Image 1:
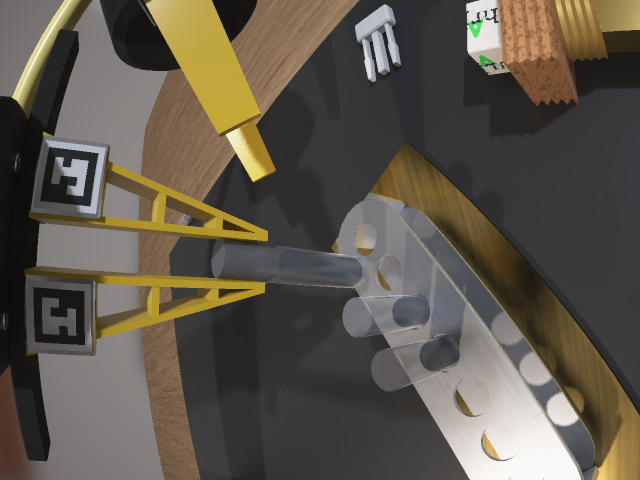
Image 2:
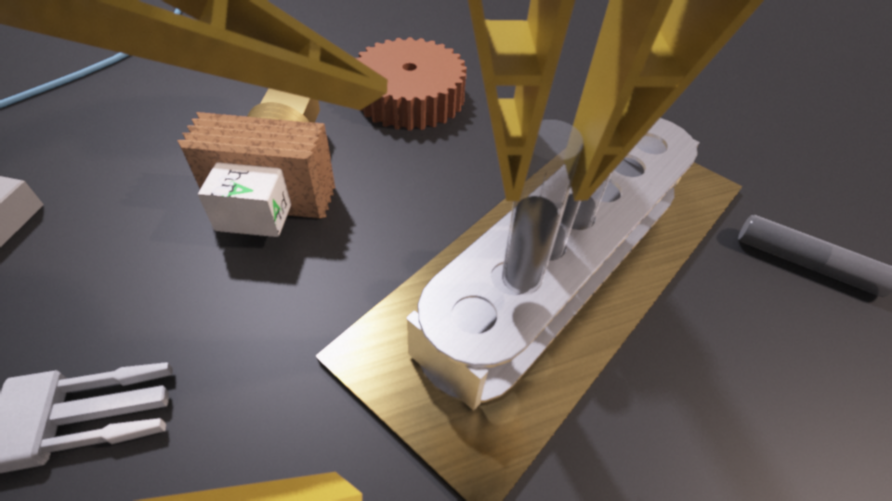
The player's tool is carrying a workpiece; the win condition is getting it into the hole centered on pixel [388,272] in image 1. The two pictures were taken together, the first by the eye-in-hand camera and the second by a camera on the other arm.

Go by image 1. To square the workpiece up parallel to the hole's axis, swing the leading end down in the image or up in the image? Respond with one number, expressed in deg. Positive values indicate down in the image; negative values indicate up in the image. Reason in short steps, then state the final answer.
Leading end at (355, 272)
30 mm back along its center line: (280, 264)
If it were straight, that would be at (283, 269)
The difference has a component of 5.0 px up in the image
At about 3.37 px/mm, that's 5.0 / 3.37 = 1.5 mm
Its tail end leans asin(1.5 / 30) = 3° that way, so its leading end points down in the image
So: -3

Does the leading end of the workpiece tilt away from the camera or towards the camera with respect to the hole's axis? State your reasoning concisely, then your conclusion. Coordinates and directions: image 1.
If it were straight, the workpiece would be seen about 44° from end-on
It's seen about 49° from end-on
Its tail end leans 49 - 44 = 5° away from the camera, so its leading end points towards the camera
So: Towards

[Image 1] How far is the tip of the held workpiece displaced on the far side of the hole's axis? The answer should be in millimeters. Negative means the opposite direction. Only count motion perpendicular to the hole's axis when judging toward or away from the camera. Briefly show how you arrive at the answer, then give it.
Image 1: leading end at (355, 272), hole at (388, 272)
Image 2: leading end at (521, 278), hole at (512, 277)
Let g be the gap along the axis, d the offset away from image 1's camera, and s the offset downward in image 1
s ≈ 0.1 mm
In image 1 it looks 11.2 mm out along the axis: 0.63 g + 0.78 d = 11.2
In image 2 it looks 0.3 mm out along the axis: 0.61 g - 0.74 d + 0.27 s = 0.3
Solving: g = 9.0 mm, d = 7.1 mm
So: 7.1

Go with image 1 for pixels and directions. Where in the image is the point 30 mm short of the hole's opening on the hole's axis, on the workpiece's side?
(323, 271)

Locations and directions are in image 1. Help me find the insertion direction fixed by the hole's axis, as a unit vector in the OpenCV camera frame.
[0.78, 0.09, 0.62]

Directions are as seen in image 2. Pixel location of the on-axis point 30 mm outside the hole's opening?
(529, 205)

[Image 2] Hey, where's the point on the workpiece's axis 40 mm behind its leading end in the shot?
(545, 175)

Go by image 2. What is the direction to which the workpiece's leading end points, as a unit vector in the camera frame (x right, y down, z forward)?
[0.00, 0.58, 0.82]

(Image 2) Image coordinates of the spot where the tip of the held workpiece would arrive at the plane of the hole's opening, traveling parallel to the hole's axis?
(516, 297)

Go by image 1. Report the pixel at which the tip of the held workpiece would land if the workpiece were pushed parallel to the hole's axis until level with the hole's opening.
(373, 272)

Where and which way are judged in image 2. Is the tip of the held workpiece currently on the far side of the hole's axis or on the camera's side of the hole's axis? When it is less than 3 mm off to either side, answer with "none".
Camera's side

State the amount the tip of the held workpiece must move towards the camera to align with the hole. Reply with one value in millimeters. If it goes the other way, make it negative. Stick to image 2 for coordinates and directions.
-6.5
